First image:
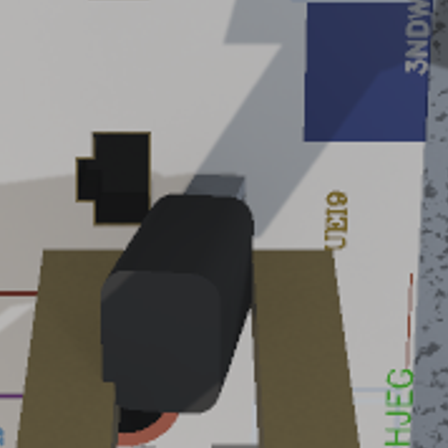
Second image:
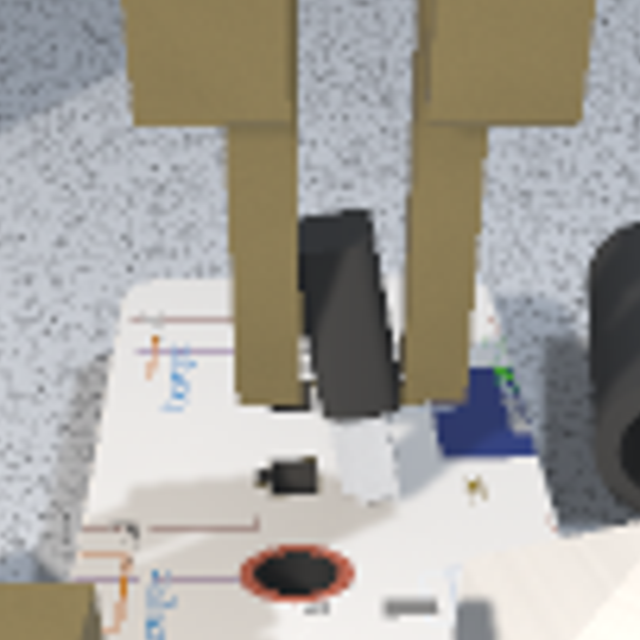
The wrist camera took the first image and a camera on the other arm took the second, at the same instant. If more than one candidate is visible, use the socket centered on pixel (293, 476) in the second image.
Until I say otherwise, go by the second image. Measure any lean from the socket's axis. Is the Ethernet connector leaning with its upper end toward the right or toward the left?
Its upper end is leaning toward the left.
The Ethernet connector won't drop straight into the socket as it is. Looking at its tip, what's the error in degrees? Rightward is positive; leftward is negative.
+9.6°
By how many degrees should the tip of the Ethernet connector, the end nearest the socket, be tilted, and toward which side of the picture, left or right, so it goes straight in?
9.6° to the left
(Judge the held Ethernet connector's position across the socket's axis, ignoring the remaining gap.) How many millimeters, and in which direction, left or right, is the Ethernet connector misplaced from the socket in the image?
13.1 mm, right
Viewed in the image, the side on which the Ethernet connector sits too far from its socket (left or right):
Right
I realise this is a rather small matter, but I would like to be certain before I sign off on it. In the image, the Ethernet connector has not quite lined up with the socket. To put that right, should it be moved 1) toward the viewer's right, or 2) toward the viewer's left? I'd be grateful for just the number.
2
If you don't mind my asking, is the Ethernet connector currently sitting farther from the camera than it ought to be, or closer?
closer
